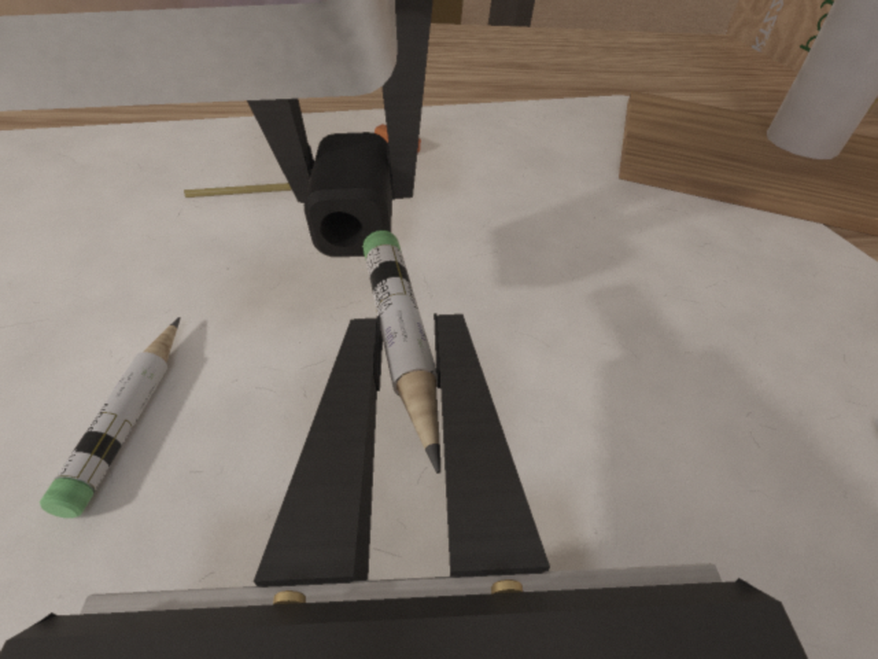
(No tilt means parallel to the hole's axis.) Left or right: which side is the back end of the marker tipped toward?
Right
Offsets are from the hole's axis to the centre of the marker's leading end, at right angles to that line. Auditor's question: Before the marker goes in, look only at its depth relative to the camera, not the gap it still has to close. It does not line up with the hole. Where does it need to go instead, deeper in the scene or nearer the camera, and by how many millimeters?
Deeper in the scene, 4.6 mm
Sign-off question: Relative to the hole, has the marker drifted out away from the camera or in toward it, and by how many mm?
In toward the camera, 4.6 mm
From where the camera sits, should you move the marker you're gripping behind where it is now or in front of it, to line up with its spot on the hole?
Behind
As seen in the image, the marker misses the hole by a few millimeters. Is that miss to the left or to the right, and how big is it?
To the right, 13.6 mm
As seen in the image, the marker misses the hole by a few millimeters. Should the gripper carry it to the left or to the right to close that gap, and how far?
To the left, 13.6 mm
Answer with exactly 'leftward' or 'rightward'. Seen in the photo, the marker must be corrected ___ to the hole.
leftward
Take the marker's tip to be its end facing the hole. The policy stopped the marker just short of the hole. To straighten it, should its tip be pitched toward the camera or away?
Its tip should be pitched toward the camera.
